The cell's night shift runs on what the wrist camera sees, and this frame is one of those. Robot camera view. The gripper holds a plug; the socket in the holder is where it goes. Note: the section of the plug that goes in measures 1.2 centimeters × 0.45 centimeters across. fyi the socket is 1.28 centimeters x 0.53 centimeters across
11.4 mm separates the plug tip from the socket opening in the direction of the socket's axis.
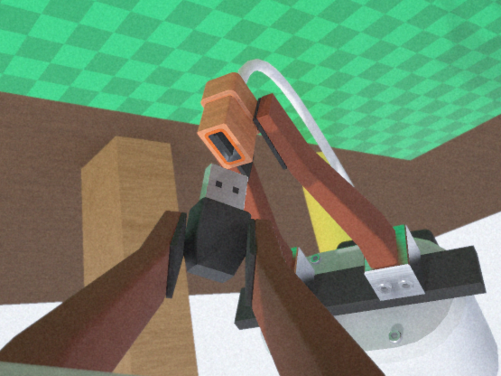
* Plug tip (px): (226, 172)
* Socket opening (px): (225, 147)
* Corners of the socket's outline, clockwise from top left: (207, 135), (221, 130), (242, 158), (228, 162)
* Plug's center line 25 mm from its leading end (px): (212, 257)
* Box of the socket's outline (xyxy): [207, 130, 242, 162]
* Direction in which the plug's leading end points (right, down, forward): [0.14, -0.75, 0.65]
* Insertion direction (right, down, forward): [0.14, -0.60, 0.79]
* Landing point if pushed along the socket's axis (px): (232, 144)
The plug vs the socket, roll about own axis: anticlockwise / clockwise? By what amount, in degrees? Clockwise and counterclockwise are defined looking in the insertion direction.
Anticlockwise, 33°
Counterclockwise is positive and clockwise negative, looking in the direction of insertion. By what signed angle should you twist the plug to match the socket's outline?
-33°
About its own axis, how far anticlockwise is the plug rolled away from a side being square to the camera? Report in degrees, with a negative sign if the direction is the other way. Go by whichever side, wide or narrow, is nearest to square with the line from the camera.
-21
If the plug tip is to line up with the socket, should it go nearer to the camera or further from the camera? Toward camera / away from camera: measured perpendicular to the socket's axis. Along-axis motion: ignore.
Further
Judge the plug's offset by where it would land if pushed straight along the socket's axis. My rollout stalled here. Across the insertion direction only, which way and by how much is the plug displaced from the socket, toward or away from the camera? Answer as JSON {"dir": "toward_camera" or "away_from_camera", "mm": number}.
{"dir": "toward_camera", "mm": 1.8}
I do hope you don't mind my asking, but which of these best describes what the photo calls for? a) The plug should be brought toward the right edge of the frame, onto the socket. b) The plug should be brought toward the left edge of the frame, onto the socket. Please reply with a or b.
b
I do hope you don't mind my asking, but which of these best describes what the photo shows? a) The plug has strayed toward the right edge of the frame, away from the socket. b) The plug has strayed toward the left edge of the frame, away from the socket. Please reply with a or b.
a
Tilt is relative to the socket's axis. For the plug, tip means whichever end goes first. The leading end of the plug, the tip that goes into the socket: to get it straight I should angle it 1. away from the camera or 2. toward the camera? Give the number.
1
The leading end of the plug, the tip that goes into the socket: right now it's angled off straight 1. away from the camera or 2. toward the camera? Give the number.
2
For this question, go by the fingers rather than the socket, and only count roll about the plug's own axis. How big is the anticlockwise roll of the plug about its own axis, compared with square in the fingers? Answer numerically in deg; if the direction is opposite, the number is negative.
-23
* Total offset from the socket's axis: 2.7 mm
